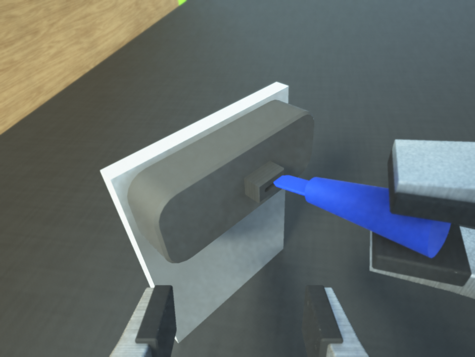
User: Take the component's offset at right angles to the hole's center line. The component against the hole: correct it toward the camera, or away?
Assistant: away

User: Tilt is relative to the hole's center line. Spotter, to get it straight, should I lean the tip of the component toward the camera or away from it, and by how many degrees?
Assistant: Toward the camera, 11°

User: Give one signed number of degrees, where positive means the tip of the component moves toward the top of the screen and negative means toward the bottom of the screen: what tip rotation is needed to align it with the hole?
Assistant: 9

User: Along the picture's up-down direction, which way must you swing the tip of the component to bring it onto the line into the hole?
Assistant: Upward

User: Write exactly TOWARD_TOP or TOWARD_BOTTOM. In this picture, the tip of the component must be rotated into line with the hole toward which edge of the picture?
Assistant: TOWARD_TOP

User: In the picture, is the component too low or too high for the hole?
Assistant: It's too high in the picture.
